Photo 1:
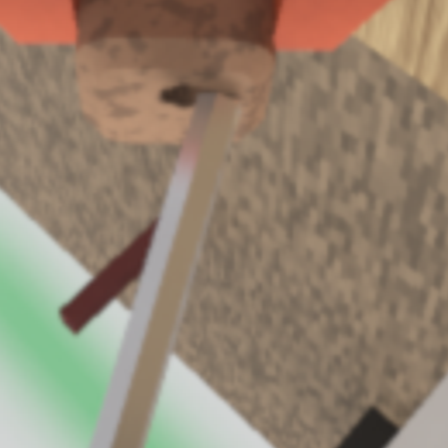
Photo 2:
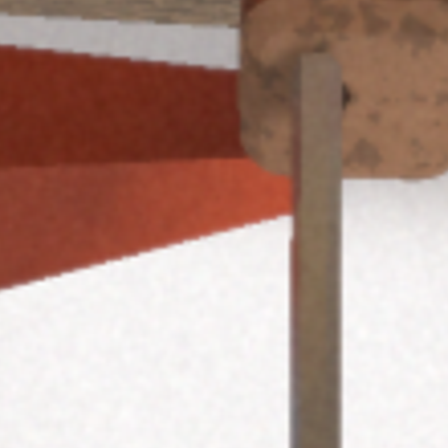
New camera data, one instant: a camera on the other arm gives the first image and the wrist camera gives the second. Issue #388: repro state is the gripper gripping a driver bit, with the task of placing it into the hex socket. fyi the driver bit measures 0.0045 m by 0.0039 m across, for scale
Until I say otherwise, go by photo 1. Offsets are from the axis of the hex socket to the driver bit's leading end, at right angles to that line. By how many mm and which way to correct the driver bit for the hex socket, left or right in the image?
3.3 mm left
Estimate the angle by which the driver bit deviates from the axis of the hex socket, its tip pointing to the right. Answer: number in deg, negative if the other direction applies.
15
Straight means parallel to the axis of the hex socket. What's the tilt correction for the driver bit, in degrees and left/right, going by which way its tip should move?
15° left
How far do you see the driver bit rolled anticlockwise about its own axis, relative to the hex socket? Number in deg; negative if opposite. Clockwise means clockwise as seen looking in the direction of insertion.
8
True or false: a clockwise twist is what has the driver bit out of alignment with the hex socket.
False
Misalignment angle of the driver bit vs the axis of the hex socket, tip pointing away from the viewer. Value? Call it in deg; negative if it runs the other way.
-1
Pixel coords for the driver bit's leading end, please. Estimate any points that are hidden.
(220, 100)
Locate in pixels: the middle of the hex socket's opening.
(185, 96)
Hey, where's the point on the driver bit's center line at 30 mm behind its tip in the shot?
(123, 425)
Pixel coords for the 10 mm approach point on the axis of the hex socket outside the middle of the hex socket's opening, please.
(183, 196)
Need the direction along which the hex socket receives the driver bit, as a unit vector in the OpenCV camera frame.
[0.01, -0.87, 0.50]
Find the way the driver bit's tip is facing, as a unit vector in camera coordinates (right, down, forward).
[0.26, -0.84, 0.47]
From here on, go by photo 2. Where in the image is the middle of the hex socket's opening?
(322, 96)
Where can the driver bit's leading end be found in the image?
(317, 67)
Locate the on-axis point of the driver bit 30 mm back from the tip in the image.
(315, 368)
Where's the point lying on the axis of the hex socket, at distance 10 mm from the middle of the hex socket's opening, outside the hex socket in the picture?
(319, 169)
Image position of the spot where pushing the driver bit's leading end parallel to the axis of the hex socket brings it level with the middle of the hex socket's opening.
(317, 62)
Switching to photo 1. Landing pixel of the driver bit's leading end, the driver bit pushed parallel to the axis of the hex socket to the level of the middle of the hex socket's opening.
(220, 94)
